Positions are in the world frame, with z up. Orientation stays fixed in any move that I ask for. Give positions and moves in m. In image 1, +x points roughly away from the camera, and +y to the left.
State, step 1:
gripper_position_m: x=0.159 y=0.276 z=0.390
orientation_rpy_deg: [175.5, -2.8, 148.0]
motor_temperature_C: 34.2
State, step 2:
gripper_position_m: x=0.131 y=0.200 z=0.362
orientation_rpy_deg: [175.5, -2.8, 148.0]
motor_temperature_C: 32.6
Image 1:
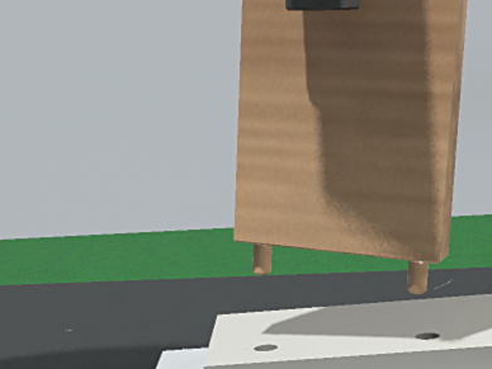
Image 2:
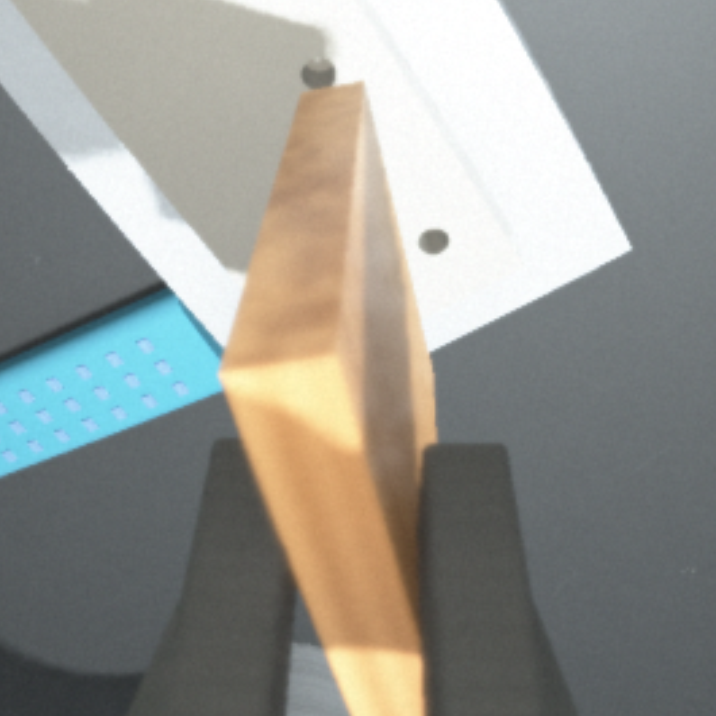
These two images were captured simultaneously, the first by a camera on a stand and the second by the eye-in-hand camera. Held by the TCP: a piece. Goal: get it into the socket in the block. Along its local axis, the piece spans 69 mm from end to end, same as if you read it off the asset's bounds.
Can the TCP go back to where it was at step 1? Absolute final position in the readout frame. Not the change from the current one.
x=0.159 y=0.276 z=0.390
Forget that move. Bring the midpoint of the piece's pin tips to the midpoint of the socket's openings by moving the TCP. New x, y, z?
x=0.129 y=0.199 z=0.350
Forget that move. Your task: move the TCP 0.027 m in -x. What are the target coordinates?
x=0.104 y=0.200 z=0.362
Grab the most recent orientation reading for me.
[175.5, -2.8, 148.0]
